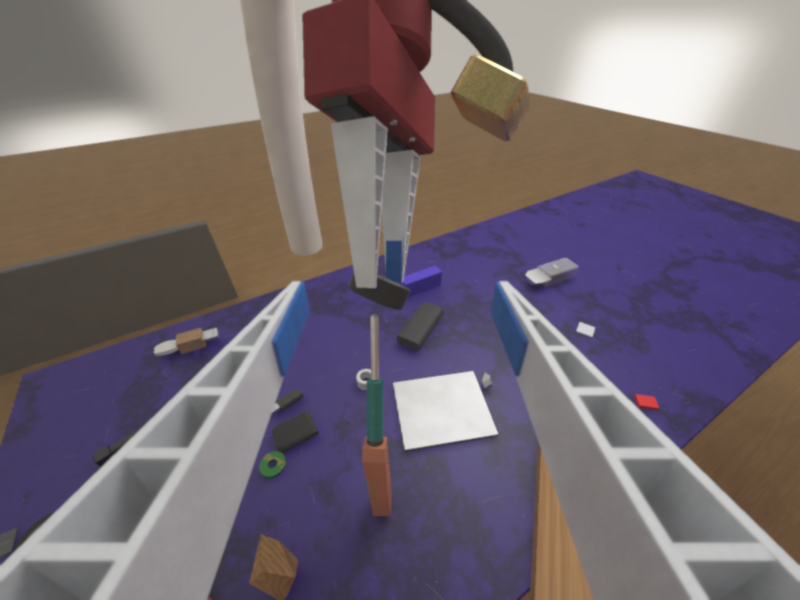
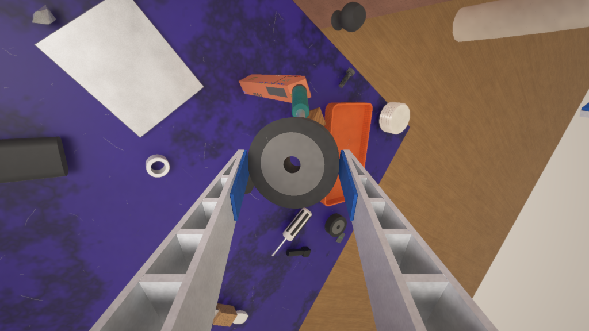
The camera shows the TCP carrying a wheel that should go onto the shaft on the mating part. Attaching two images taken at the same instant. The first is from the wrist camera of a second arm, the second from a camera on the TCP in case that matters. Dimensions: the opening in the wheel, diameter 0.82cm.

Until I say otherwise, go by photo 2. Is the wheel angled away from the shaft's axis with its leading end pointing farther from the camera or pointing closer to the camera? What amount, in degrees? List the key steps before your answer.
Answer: Leading end at (297, 158)
10 mm back along its center line: (294, 162)
If it were straight, that would be at (297, 169)
The difference has a component of 6.2 px closer to the camera
At about 1.69 px/mm, that's 6.2 / 1.69 = 3.7 mm
Its back end leans asin(3.7 / 10) = 22° that way, so its leading end points farther from the camera
Answer: 22 deg farther
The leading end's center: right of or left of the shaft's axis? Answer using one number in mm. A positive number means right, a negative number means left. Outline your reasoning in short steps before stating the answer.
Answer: Leading end at (297, 158), shaft at (302, 145)
Gap along the axis ≈ 11.9 mm
Pushed straight on, it lands at (297, 147)
Its miss has a component of 5.5 px left
Scale that way ≈ 1.77 px/mm
Offset = 5.5 / 1.77 = 3.1 mm
Answer: -3.1
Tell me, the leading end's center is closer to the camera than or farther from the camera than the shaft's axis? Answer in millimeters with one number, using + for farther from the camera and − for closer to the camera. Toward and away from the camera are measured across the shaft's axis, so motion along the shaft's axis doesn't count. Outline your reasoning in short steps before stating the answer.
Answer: Photo 2: leading end at (297, 158), shaft at (302, 145)
Photo 1: leading end at (375, 298), shaft at (374, 315)
Let g be the gap along the axis, d the offset away from photo 2's camera, and s the offset to the right in photo 2
s ≈ -3.1 mm
In photo 2 it looks 6.8 mm out along the axis: 0.48 g + 0.88 d + 0.02 s = 6.8
In photo 1 it looks 12.3 mm out along the axis: 0.98 g + 0.07 d - 0.16 s = 12.3
Solving: g = 12.0 mm, d = 1.3 mm
Answer: 1.3
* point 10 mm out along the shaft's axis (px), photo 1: (374, 301)
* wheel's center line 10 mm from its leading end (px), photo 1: (380, 286)
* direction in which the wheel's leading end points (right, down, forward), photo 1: [-0.40, 0.91, 0.09]
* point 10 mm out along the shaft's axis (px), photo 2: (303, 154)
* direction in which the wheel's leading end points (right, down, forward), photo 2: [0.18, -0.20, 0.96]
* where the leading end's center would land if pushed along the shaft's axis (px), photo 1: (375, 314)
